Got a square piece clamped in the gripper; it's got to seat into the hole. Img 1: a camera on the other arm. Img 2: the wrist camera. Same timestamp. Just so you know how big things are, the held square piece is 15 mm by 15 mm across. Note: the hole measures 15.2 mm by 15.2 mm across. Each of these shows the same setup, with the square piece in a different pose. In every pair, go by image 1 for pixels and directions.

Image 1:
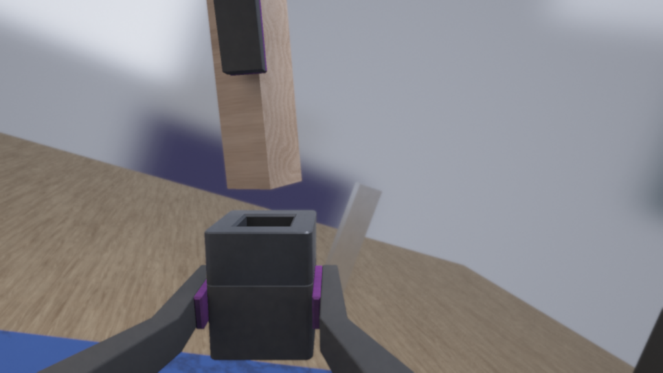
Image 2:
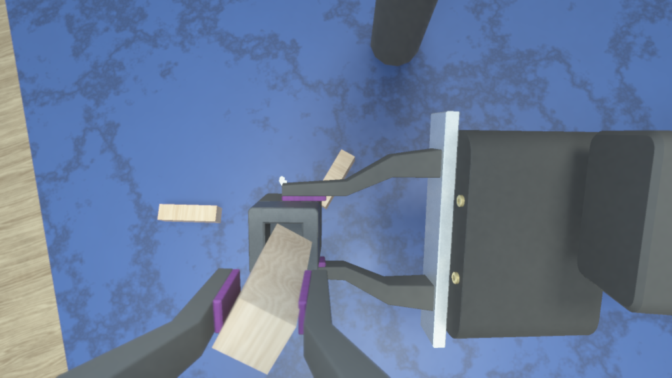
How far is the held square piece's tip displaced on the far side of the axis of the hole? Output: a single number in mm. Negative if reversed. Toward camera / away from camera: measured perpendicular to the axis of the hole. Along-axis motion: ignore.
-3

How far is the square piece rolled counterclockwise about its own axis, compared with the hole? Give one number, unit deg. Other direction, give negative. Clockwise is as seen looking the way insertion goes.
-29

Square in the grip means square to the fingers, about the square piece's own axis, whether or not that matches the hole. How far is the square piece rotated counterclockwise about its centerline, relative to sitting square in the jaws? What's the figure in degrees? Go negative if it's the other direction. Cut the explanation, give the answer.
-29

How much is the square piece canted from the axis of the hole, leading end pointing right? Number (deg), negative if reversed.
+4

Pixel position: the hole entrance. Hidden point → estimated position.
[266, 219]

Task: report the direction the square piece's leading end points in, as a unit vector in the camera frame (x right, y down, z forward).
[0.07, 0.99, 0.14]

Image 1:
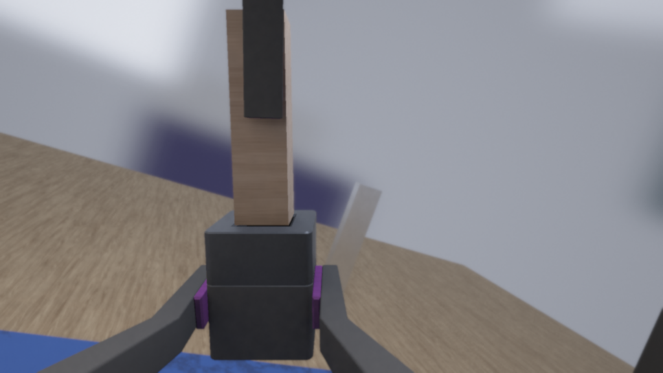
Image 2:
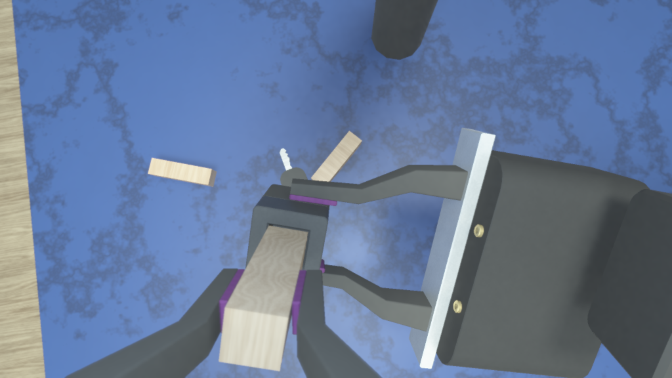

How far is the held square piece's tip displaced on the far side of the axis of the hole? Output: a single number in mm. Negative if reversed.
0

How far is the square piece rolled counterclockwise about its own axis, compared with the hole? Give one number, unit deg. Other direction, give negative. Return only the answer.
0

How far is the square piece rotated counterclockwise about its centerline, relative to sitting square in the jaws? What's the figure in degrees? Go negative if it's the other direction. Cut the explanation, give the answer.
-9

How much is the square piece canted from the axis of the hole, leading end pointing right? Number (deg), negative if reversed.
0

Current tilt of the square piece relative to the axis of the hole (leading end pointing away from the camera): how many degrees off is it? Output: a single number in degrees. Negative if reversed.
0

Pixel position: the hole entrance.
[266, 219]

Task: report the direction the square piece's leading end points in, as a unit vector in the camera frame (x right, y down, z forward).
[0.00, 0.99, 0.14]

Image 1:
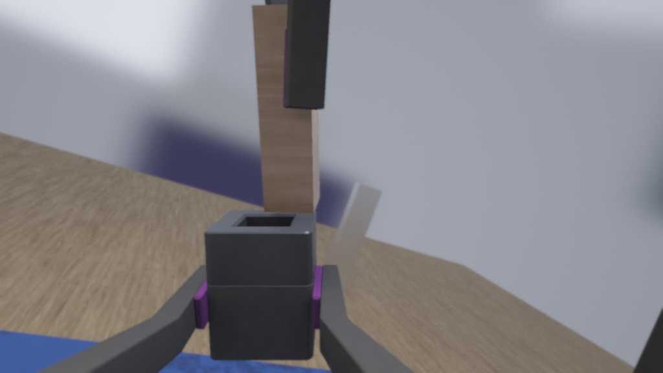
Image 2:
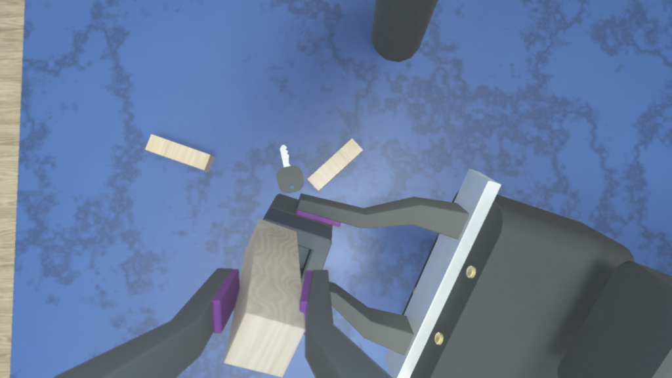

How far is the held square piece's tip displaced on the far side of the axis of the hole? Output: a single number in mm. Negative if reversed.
+7

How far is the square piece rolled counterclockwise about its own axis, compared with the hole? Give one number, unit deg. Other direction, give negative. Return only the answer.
-5

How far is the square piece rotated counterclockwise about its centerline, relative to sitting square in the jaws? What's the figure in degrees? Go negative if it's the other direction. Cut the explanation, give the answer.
-23

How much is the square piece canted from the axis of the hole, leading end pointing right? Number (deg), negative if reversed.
+1

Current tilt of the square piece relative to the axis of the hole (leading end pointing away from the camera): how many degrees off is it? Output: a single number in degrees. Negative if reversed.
+9

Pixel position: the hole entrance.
[266, 219]

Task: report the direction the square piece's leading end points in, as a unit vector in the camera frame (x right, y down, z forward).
[0.00, 0.96, 0.29]

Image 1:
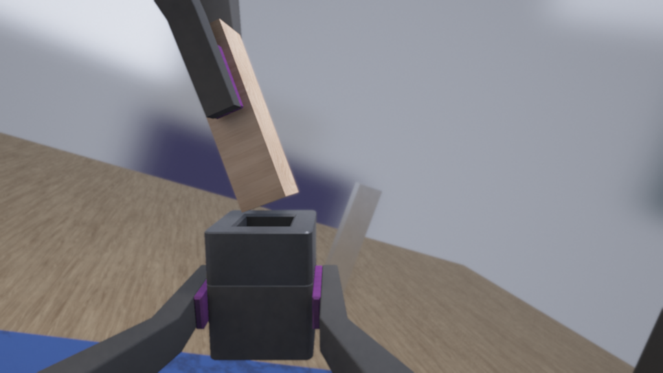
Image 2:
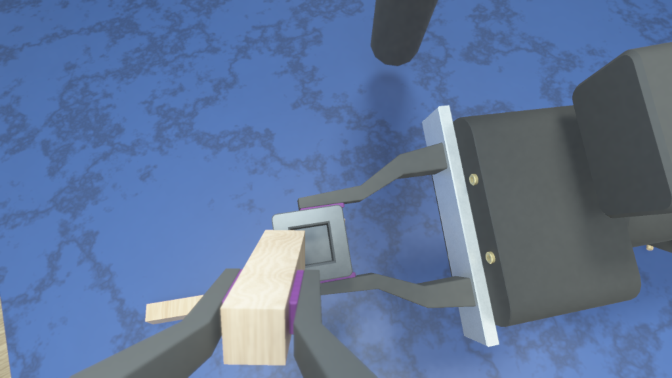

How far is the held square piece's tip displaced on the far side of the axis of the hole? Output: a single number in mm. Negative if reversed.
+10

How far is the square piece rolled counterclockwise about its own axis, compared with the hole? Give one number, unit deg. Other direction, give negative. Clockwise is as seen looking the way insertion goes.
-9

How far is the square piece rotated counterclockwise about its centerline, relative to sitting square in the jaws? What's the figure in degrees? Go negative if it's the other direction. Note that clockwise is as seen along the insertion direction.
0

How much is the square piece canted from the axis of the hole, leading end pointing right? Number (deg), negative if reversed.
+19

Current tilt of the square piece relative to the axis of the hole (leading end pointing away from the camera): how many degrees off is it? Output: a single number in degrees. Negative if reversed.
-11

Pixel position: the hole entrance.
[266, 219]

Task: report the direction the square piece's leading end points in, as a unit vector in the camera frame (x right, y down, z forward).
[0.35, 0.94, 0.00]

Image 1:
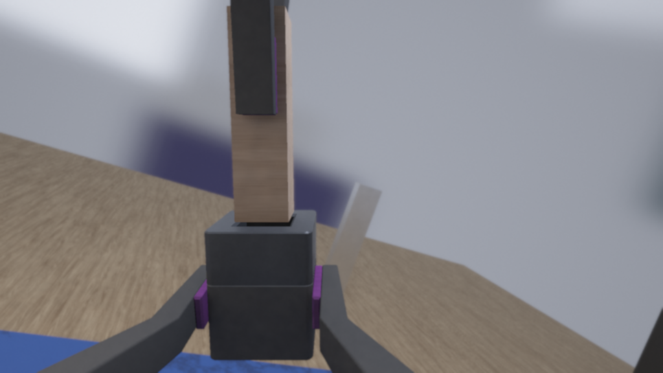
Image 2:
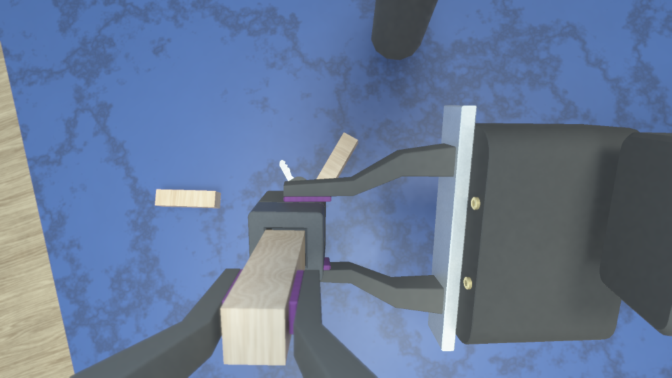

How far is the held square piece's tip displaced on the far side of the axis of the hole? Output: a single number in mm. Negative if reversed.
0

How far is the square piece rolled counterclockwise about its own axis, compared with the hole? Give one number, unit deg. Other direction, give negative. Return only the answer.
0

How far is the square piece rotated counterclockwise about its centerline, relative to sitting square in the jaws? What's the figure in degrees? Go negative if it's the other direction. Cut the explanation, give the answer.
0

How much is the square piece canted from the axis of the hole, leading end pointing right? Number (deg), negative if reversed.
0

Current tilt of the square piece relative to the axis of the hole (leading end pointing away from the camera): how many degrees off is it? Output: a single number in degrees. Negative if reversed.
0

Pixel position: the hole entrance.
[266, 219]

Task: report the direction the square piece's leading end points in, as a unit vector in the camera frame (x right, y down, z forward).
[0.00, 0.99, 0.14]
